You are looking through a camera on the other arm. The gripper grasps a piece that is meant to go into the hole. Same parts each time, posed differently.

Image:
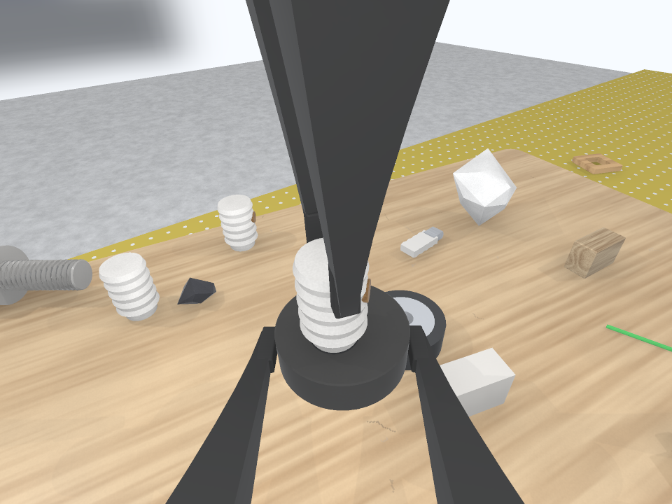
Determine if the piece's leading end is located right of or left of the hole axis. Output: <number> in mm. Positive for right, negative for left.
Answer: 0.0
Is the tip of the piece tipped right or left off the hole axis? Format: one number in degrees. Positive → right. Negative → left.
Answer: 0
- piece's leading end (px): (334, 333)

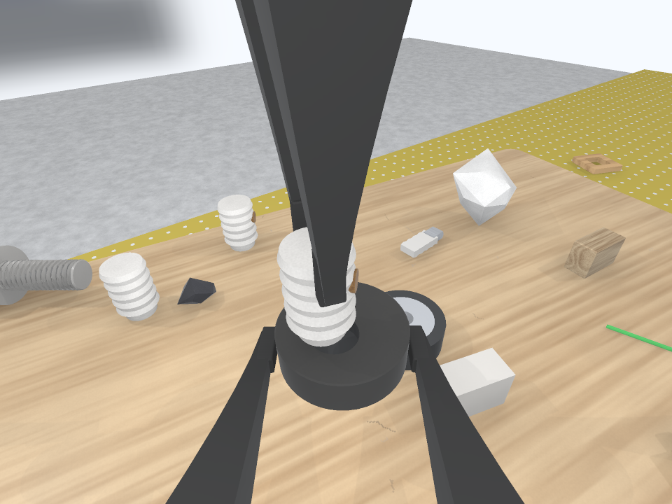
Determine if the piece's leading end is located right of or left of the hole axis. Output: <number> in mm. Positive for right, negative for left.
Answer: -4.4
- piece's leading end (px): (322, 327)

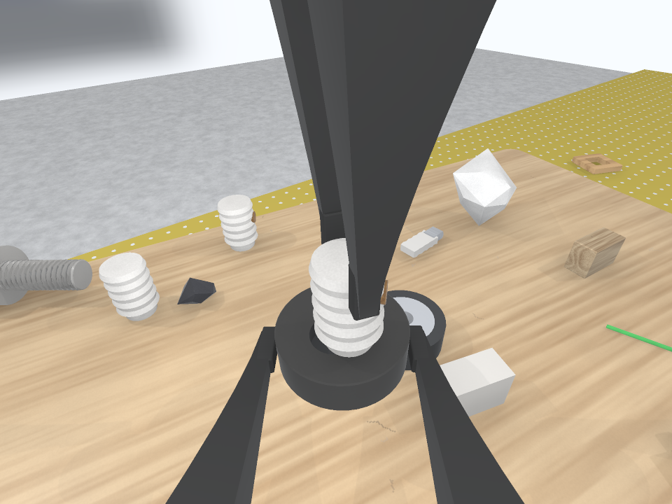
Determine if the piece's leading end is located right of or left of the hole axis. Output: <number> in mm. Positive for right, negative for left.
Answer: 5.6
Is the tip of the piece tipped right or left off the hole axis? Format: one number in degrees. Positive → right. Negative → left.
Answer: 0
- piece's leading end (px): (349, 337)

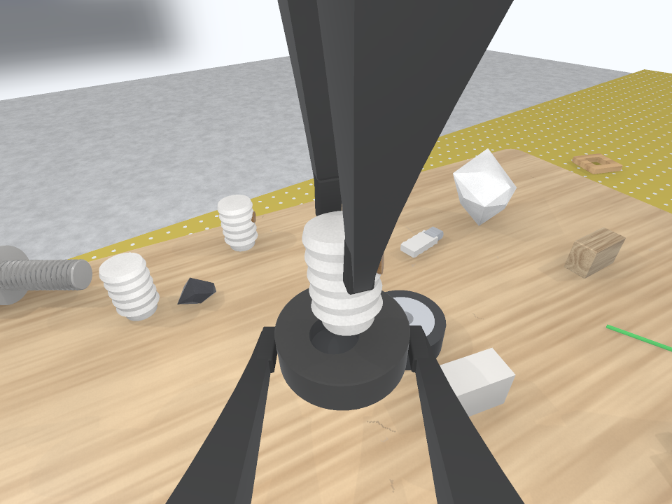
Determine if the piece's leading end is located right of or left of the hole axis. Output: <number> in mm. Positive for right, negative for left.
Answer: 5.3
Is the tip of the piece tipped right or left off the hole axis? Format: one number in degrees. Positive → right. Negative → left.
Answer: 3
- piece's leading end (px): (348, 318)

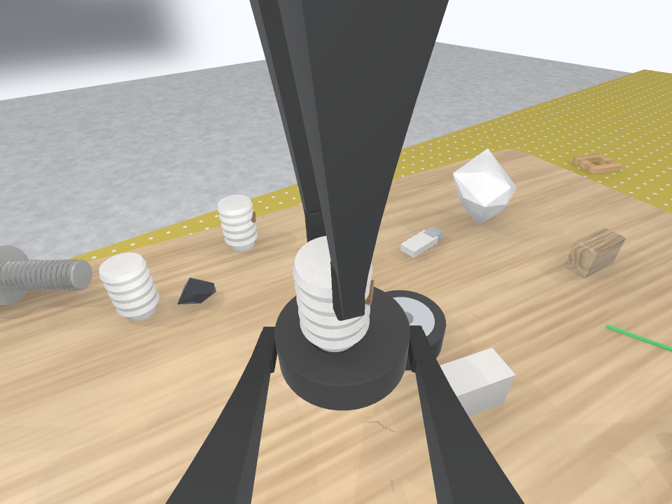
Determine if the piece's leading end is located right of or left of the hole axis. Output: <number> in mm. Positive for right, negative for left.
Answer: 0.4
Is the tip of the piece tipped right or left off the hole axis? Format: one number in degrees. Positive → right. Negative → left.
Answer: 0
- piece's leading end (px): (335, 330)

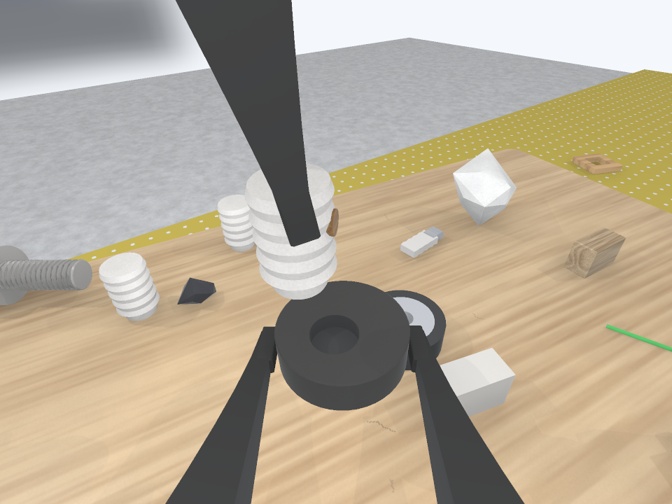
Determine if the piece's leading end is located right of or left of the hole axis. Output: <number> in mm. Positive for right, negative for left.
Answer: -10.5
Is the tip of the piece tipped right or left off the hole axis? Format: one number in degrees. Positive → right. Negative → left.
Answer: 0
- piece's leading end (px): (300, 280)

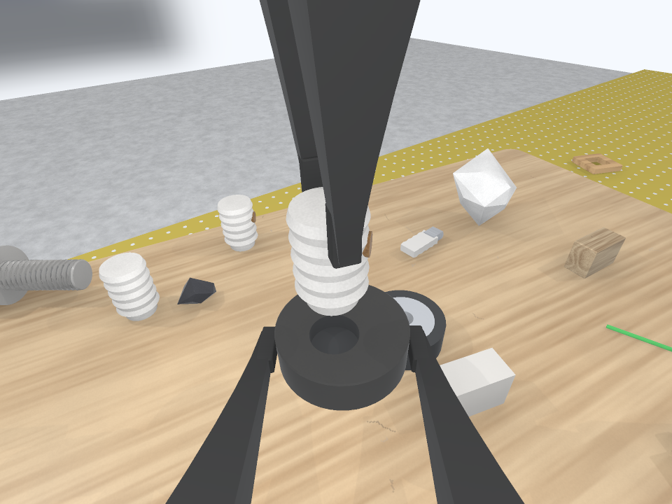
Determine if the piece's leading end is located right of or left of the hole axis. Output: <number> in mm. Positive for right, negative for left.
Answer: 0.0
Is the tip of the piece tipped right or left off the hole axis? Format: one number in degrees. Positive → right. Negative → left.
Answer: 0
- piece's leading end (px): (332, 296)
